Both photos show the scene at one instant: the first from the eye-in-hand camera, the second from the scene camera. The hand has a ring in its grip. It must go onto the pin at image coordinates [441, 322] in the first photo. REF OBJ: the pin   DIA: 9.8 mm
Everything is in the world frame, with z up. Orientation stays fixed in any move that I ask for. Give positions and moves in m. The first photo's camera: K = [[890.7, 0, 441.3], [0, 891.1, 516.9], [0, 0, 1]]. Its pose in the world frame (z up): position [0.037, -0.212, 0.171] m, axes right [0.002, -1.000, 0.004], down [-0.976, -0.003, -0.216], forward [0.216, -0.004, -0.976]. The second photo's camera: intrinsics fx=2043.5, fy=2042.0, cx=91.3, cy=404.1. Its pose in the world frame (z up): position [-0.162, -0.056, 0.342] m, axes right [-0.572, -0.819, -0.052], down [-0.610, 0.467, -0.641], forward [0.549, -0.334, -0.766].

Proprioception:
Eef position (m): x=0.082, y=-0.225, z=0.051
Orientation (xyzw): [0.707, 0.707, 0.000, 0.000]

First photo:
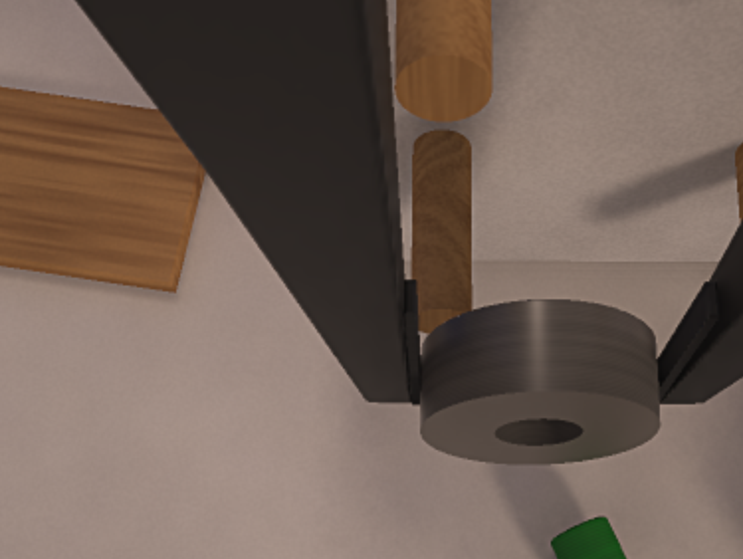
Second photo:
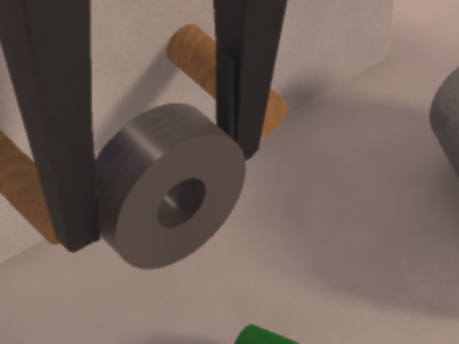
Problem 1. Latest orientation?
[0.707, 0.707, 0.000, 0.000]

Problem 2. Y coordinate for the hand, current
-0.225
